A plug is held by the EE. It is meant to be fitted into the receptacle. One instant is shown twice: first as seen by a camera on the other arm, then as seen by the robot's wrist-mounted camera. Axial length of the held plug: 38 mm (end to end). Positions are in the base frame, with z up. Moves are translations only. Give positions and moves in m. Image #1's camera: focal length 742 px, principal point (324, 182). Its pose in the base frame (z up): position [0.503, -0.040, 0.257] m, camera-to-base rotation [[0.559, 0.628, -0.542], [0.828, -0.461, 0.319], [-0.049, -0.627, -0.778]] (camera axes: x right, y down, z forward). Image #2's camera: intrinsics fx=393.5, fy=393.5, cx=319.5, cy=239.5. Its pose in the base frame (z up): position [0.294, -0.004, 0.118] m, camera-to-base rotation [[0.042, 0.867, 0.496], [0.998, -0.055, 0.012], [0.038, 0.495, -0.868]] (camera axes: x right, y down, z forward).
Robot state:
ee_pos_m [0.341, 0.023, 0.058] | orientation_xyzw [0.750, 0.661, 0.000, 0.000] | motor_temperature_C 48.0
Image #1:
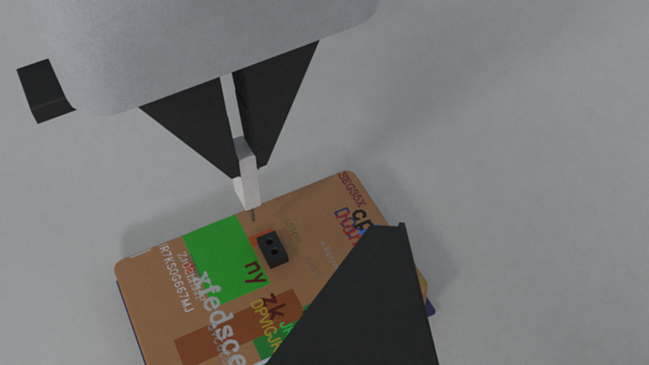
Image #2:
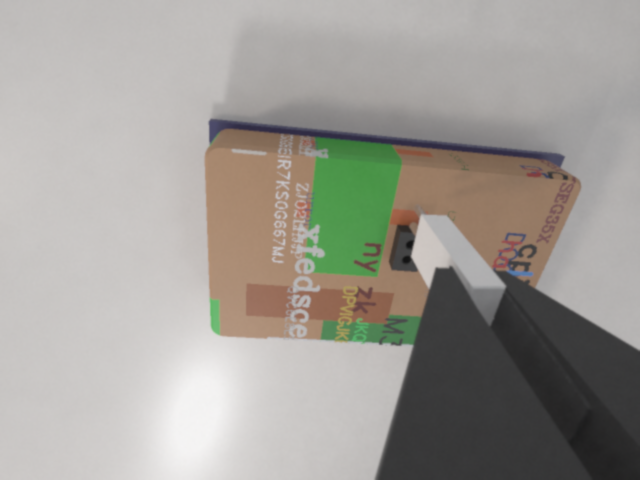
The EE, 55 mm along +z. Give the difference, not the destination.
[0.000, 0.000, 0.055]

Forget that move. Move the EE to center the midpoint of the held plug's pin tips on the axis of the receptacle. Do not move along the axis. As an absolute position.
[0.355, 0.024, 0.058]

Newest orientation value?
[0.750, 0.661, 0.000, 0.000]
